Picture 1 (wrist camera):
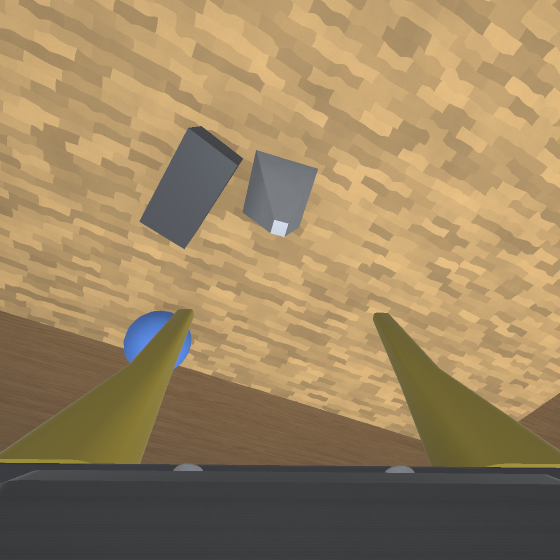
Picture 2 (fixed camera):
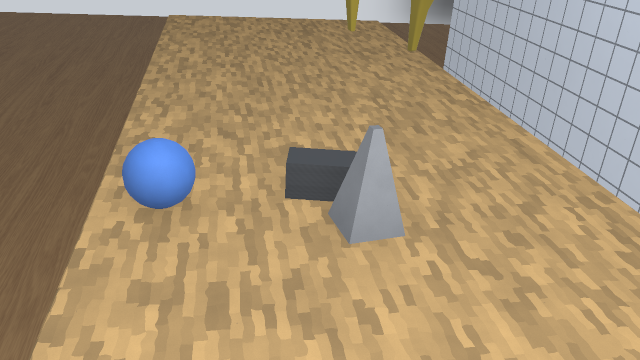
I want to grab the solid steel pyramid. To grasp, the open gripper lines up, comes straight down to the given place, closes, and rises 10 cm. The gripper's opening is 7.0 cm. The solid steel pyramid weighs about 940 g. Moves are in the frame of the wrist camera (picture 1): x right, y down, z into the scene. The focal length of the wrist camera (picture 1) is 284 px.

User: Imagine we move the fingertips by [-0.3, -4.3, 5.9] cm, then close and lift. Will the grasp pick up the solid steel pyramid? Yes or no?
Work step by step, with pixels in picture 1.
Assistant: Open fingertips: [218, 228] and [335, 231]
Their height above the table: 10.1 cm
Way in: clear.
Between the pads: nothing. They close 0.3 cm short of it.
Answer: No

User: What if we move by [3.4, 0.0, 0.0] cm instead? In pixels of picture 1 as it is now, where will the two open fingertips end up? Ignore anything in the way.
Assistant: [281, 313] and [460, 316]

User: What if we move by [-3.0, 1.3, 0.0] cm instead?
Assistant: [116, 347] and [296, 350]

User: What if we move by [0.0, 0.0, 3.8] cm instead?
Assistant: [215, 304] and [349, 307]

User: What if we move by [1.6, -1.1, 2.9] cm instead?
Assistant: [244, 283] and [385, 286]

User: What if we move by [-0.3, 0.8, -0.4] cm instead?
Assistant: [182, 336] and [368, 340]

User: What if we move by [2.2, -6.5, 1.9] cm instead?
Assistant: [255, 165] and [408, 169]

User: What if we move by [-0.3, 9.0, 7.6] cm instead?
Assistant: [224, 437] and [330, 438]

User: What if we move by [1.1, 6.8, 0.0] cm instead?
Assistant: [223, 488] and [402, 490]
